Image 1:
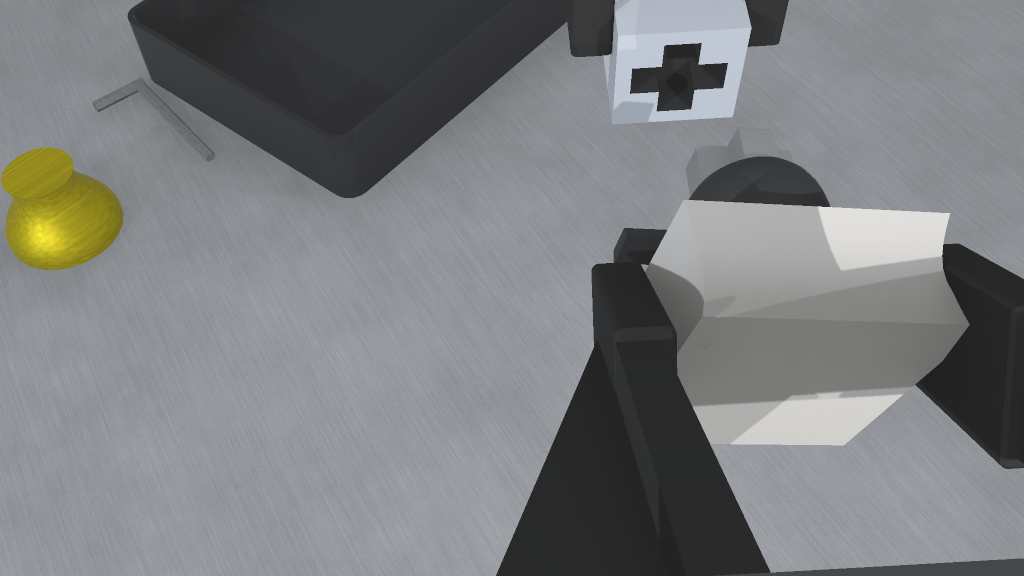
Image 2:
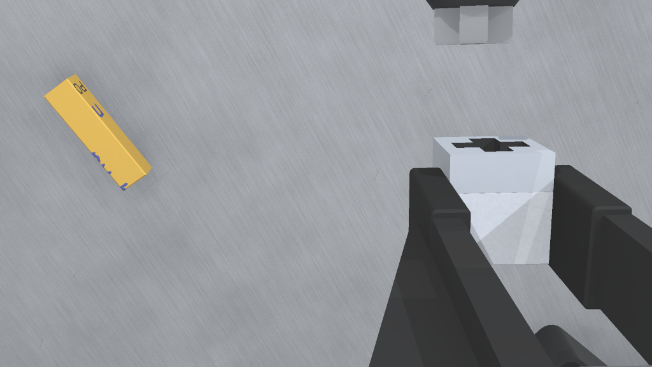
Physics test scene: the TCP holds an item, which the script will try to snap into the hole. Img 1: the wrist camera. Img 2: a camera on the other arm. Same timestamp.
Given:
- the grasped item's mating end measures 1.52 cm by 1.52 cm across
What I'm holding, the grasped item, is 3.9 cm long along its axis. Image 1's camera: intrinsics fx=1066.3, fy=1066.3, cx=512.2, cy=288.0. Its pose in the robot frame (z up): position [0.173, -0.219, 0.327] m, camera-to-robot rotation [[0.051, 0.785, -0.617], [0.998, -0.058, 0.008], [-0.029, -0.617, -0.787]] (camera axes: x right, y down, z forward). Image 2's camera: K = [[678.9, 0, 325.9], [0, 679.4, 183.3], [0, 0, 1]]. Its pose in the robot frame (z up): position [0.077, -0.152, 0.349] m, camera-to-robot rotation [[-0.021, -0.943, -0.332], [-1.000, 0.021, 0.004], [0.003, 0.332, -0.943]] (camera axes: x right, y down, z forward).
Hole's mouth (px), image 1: x=678, y=78
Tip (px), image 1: x=737, y=157
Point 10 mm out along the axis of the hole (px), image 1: x=686, y=123
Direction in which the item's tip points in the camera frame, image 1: [-0.06, -0.87, 0.49]
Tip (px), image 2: x=472, y=43
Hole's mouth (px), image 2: x=490, y=144
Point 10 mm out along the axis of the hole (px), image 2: x=491, y=98
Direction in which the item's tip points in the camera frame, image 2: [0.02, 0.98, 0.19]
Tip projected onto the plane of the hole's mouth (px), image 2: x=469, y=149
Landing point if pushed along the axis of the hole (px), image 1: x=716, y=54
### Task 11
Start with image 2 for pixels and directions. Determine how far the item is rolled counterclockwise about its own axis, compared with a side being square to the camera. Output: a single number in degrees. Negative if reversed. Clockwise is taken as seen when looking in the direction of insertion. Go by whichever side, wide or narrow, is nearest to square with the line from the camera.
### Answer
1.1
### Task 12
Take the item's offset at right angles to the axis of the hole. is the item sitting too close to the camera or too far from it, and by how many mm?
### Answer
too close to the camera, 6 mm
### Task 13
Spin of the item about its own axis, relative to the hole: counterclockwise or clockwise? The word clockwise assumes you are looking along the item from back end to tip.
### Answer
Clockwise
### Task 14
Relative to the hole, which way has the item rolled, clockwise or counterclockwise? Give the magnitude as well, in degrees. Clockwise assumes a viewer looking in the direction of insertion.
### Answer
Clockwise, 11.4°
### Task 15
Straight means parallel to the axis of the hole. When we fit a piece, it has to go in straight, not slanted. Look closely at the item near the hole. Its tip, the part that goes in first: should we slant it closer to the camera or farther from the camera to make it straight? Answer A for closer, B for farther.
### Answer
B
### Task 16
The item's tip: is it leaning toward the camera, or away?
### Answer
toward
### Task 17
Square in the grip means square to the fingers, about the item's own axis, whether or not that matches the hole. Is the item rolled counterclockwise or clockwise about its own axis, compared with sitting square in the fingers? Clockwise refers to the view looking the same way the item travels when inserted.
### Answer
Clockwise
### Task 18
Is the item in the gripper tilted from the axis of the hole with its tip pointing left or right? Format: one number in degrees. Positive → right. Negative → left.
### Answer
0.9
